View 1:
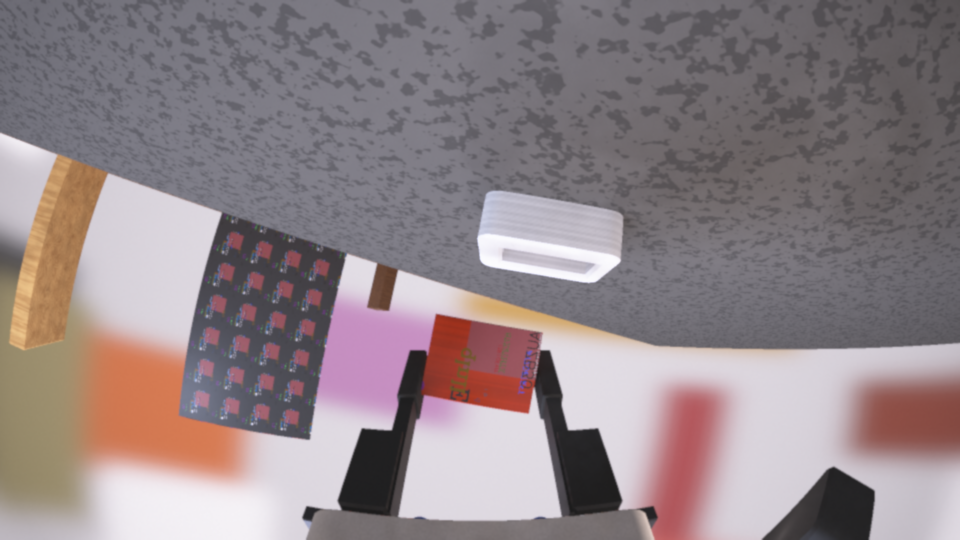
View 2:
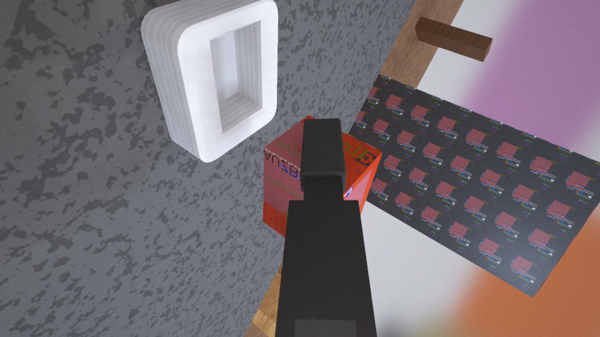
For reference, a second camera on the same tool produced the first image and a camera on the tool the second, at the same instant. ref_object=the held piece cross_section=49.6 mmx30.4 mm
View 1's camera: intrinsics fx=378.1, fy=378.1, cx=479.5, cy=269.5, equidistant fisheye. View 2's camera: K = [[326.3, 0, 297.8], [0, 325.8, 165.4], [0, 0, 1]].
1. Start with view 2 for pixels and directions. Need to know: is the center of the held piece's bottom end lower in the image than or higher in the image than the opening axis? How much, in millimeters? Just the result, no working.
Lower, 28.4 mm

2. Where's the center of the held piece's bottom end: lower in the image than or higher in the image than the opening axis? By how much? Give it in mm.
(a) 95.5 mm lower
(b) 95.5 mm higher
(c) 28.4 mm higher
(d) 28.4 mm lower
d

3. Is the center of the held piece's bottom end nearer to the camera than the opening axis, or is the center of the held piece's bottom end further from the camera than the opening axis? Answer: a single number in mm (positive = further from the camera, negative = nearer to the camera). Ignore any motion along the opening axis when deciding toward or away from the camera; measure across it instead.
8.0

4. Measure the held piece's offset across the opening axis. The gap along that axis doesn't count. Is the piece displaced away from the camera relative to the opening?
Yes

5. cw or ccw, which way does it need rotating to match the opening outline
ccw

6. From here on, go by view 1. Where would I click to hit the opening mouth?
[546, 264]

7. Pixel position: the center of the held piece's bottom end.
[488, 325]

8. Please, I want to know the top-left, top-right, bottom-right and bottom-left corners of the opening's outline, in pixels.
[502, 248], [598, 265], [584, 277], [501, 263]

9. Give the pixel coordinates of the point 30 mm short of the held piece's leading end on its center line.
[477, 385]

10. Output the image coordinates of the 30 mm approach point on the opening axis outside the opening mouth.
[538, 318]

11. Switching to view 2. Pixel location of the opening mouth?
[243, 81]

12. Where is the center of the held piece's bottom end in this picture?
[284, 170]

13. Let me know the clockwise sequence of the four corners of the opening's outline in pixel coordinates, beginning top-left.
[213, 42], [263, 21], [265, 109], [225, 135]

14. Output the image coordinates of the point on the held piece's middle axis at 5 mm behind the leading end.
[292, 175]

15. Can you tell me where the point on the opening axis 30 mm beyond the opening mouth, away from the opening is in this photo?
[290, 105]

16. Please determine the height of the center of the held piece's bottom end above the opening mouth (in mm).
39.9 mm

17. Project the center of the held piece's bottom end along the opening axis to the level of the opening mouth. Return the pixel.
[225, 135]

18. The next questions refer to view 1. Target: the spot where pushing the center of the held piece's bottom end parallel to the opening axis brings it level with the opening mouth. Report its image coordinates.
[502, 249]
